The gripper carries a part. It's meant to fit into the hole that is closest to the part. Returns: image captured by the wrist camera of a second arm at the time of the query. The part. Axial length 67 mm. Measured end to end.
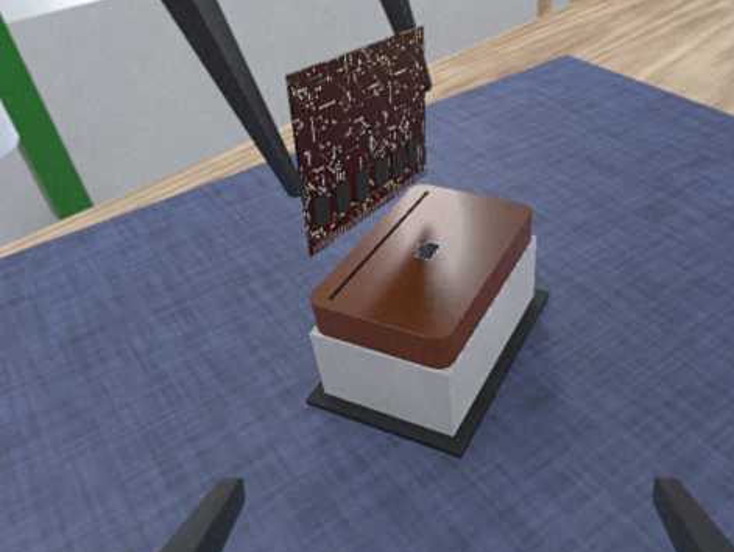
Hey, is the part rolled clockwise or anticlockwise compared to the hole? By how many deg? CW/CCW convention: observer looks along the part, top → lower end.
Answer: 1° clockwise
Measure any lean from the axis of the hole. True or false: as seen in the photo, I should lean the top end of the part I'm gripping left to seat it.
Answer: True
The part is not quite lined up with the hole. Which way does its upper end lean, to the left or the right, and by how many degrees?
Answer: To the right, 4°
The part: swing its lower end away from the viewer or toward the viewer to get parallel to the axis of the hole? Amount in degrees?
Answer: 6° away
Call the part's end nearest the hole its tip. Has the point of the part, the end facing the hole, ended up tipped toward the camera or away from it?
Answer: Toward the camera
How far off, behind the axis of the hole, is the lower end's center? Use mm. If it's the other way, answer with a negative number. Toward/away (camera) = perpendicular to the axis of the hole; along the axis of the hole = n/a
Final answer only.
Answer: -7.1
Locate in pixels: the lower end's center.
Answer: [374, 211]
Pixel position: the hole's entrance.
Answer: [383, 240]
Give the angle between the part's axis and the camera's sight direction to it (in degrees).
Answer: 65
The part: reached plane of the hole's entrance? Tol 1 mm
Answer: no
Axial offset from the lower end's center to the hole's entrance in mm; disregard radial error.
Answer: 20.4 mm
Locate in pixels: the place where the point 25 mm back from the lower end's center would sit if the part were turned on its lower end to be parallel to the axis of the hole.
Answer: [366, 158]
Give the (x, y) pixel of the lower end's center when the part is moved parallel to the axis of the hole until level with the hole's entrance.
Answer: [380, 249]
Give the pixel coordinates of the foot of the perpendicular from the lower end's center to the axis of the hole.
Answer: [378, 201]
